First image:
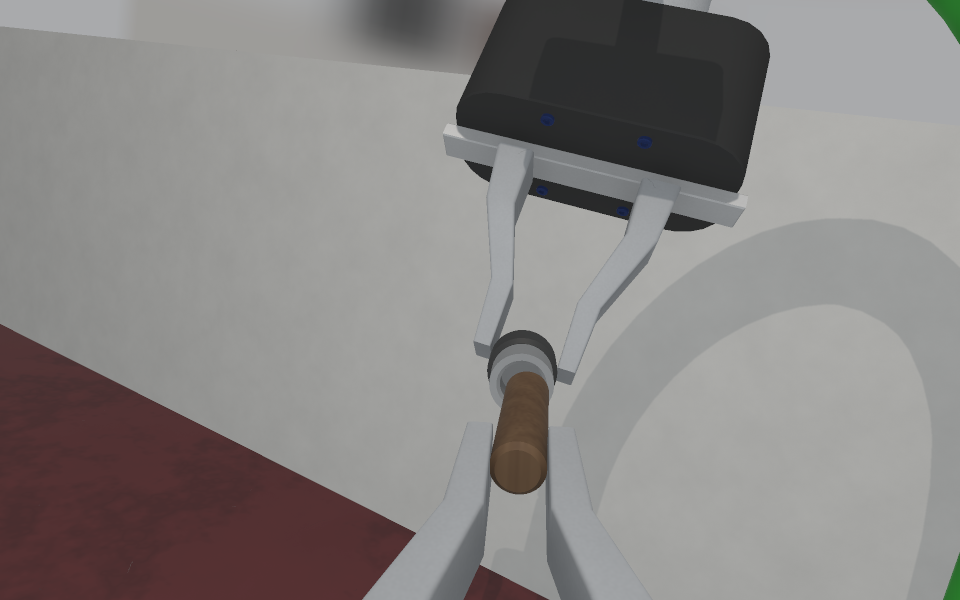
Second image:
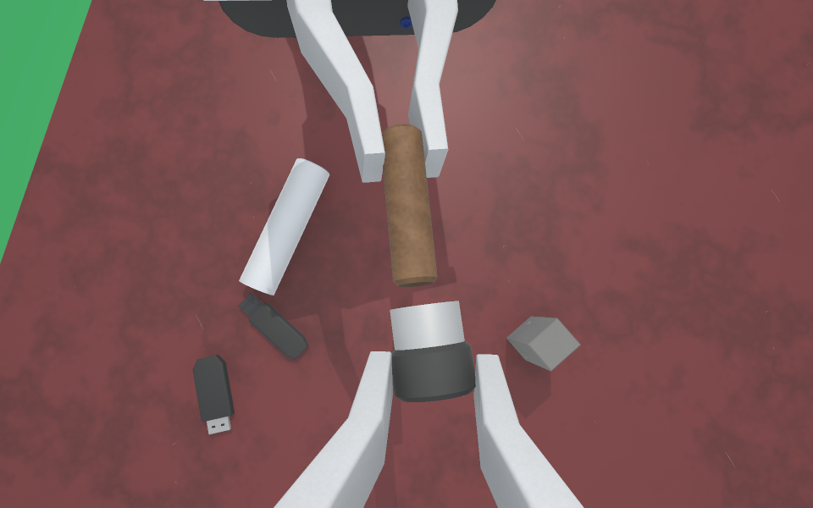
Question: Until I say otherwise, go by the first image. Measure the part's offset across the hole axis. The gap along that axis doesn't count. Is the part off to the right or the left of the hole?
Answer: It's off to the right.
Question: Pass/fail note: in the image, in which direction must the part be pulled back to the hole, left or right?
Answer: Left
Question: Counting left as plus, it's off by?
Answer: -1.7 mm
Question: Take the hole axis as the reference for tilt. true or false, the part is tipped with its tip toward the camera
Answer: true
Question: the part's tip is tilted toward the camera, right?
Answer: yes
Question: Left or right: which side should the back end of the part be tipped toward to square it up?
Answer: Right
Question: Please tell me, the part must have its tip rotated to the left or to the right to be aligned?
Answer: To the left.
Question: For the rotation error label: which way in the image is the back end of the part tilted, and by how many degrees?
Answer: Left, 2°
